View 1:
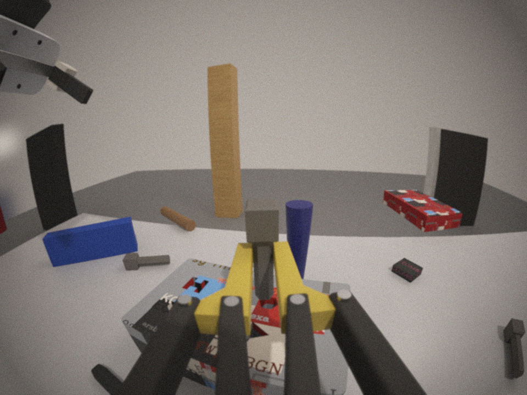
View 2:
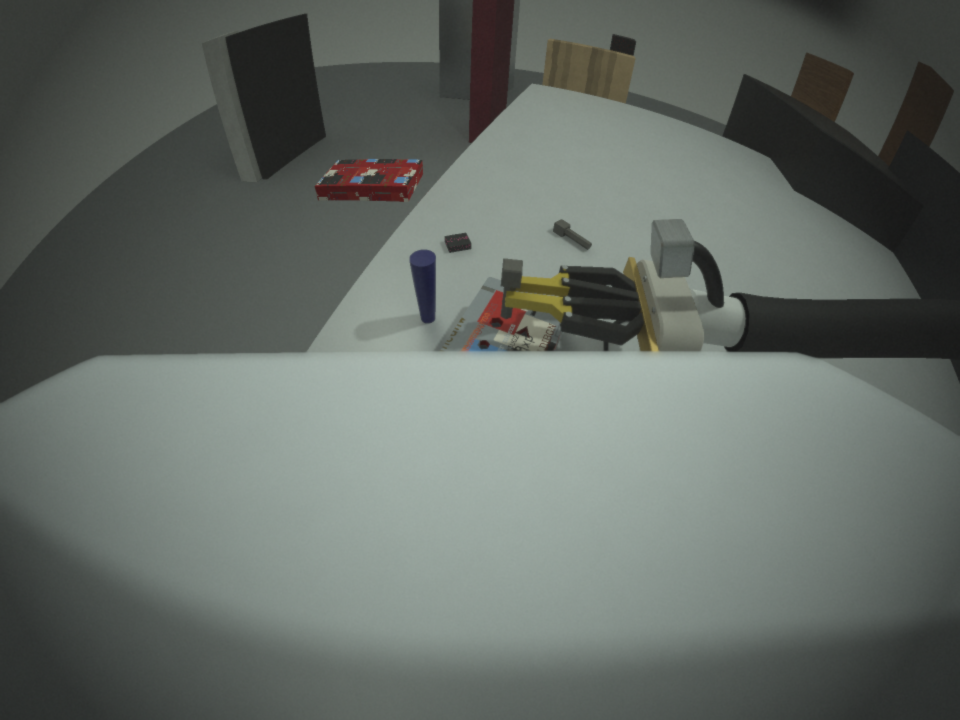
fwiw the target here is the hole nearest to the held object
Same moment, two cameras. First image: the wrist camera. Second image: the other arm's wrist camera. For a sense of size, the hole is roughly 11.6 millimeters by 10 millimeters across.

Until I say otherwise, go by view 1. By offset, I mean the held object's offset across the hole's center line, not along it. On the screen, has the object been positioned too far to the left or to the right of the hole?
It has been positioned too far to the left.
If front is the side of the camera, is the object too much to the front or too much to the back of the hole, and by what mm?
Too much to the front, 7.0 mm.
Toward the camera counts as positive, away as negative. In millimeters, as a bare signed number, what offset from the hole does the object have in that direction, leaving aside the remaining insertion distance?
7.0
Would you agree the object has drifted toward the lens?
Yes
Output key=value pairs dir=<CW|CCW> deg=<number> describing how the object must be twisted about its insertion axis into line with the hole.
dir=CW deg=19
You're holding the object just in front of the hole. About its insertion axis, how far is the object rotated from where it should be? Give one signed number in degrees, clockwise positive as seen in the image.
-19°
